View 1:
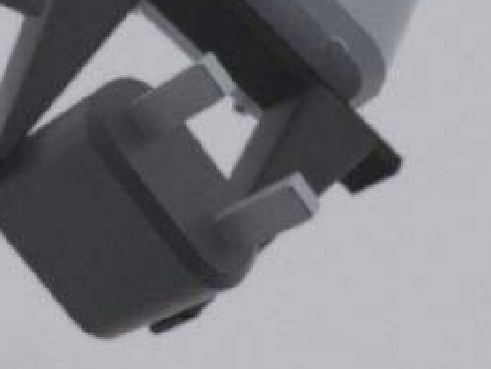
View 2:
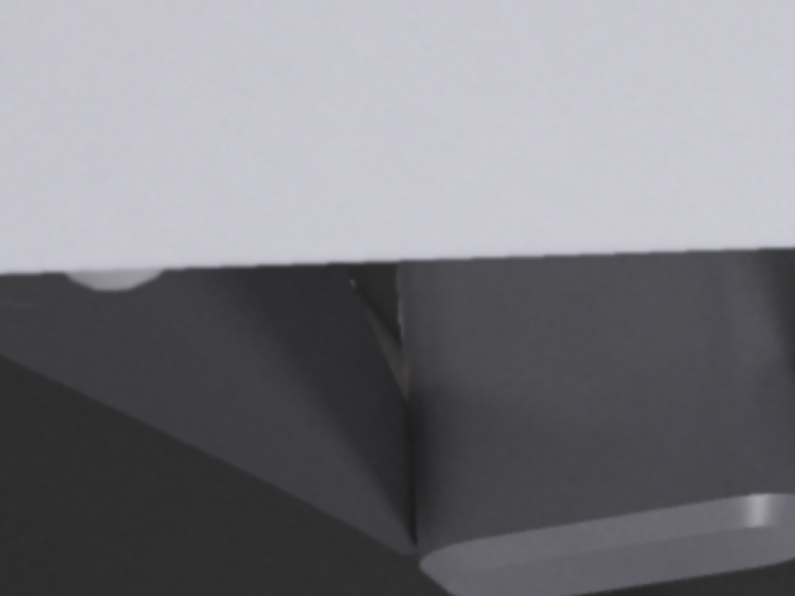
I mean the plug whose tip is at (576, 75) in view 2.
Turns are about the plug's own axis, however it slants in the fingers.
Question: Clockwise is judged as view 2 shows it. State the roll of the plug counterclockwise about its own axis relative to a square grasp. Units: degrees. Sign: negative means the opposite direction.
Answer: 12
